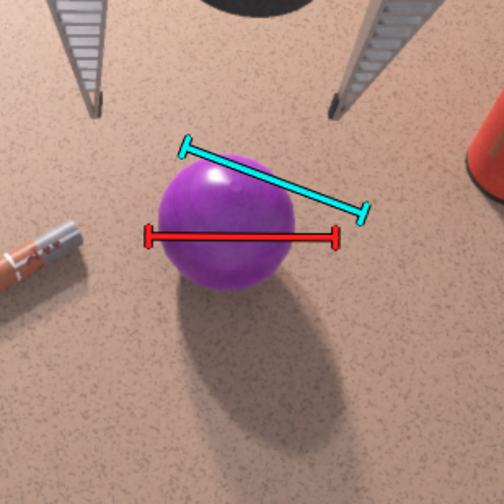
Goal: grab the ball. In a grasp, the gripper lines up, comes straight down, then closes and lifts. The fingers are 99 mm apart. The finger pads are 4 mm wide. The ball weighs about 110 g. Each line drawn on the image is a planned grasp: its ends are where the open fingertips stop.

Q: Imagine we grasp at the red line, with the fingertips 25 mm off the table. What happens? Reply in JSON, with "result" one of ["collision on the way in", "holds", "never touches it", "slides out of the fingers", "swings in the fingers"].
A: {"result": "holds"}
